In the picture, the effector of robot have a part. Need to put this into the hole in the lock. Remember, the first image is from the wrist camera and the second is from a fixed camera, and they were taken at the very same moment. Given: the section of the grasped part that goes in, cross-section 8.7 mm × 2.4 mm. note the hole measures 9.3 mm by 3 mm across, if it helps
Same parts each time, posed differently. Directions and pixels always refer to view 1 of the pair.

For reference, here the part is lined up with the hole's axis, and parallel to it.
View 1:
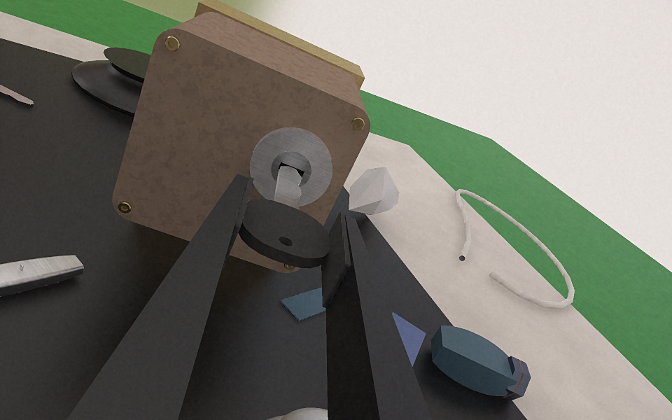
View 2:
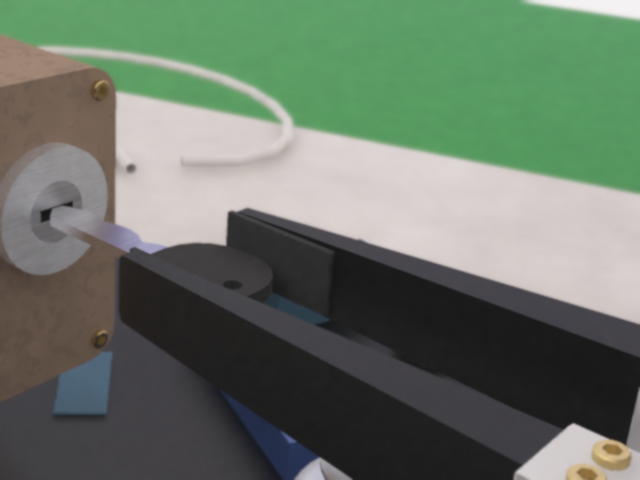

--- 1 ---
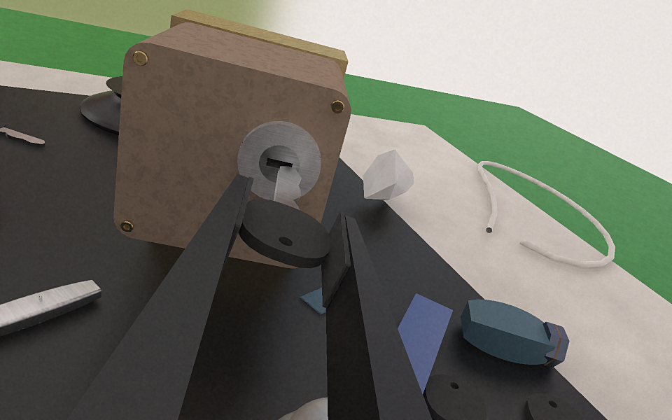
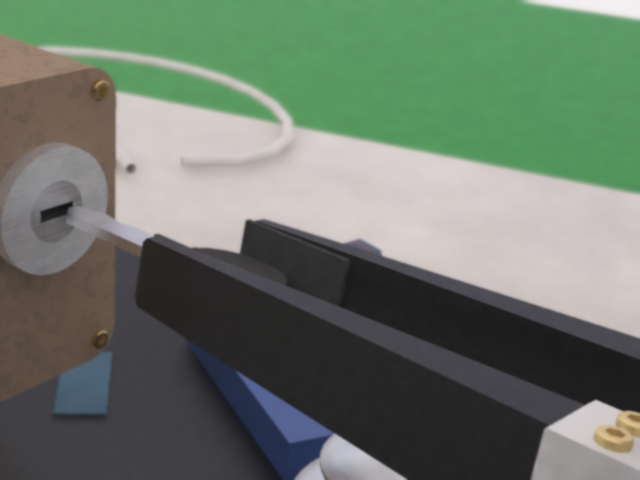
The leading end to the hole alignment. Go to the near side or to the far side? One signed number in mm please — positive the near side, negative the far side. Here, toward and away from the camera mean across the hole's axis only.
1.6

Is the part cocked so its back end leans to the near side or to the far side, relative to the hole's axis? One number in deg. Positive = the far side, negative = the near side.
0.0

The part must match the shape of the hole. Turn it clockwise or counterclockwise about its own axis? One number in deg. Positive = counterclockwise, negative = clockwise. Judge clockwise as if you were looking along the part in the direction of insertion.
9.7

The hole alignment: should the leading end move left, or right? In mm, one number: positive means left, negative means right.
4.4

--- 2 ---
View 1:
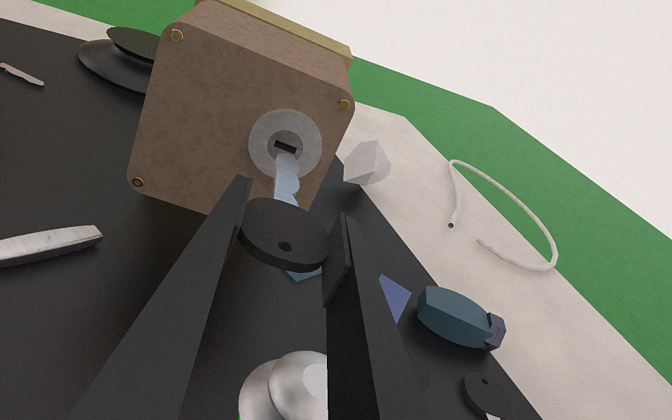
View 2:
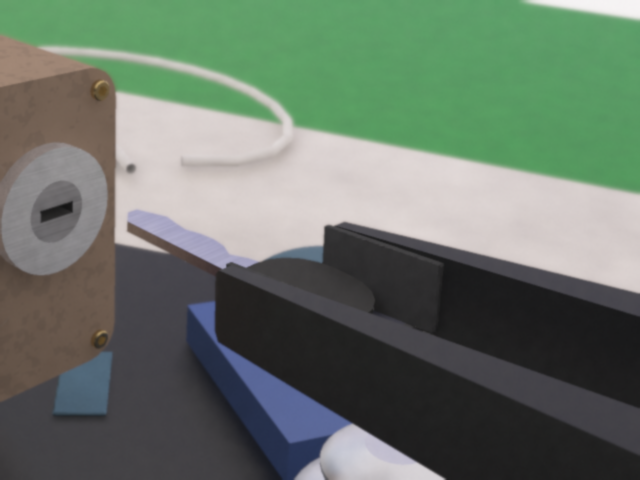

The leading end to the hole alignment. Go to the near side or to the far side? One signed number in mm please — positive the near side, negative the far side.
-6.9

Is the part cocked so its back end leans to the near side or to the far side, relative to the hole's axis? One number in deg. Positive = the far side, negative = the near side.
4.0

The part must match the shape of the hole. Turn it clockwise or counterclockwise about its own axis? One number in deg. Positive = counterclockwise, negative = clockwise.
0.8

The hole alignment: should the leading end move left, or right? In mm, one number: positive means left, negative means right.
1.8

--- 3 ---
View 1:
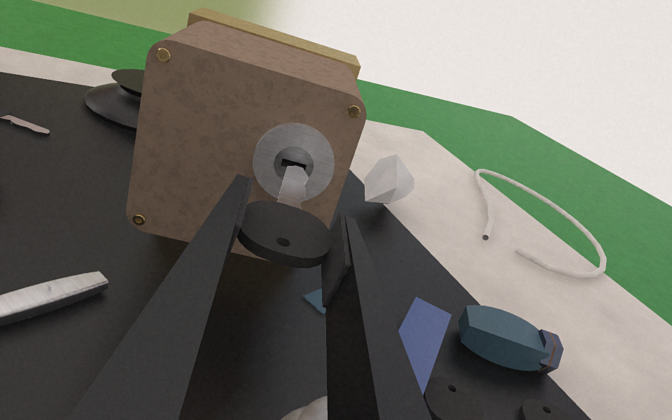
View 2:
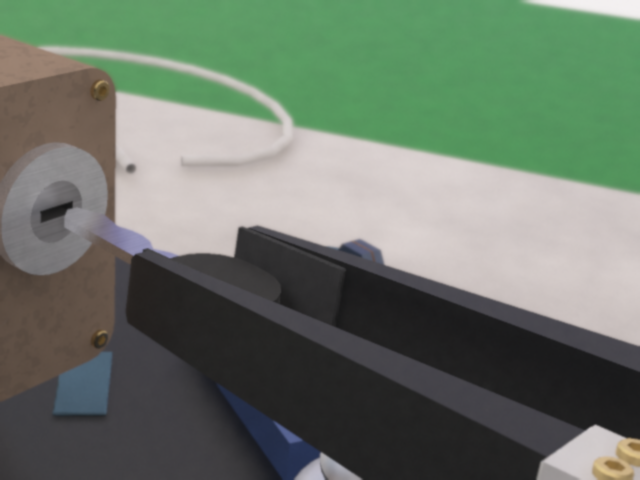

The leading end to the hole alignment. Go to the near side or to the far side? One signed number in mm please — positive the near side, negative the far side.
0.3

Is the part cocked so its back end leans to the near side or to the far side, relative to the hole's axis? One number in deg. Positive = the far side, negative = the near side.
1.0

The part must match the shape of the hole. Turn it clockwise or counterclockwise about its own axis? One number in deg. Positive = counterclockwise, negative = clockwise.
2.2

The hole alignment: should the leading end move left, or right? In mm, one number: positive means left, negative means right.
1.9

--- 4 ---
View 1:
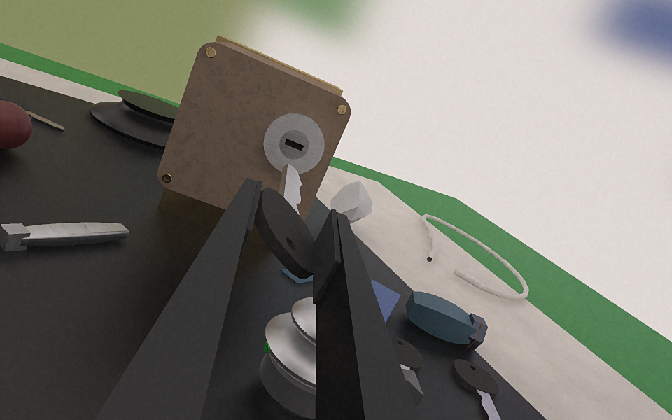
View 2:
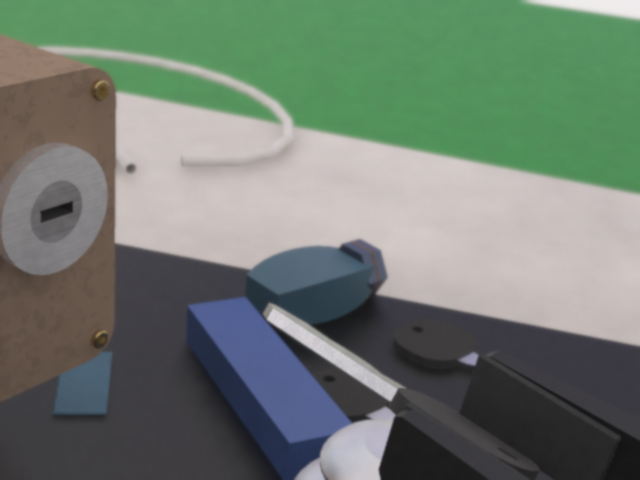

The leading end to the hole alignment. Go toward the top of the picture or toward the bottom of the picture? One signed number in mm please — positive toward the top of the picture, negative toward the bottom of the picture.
-3.6

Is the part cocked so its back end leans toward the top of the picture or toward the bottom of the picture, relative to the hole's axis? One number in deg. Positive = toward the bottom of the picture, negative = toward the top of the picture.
7.9

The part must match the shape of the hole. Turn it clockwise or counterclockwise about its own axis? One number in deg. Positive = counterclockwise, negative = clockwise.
30.9

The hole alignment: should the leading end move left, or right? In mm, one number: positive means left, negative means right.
-2.3
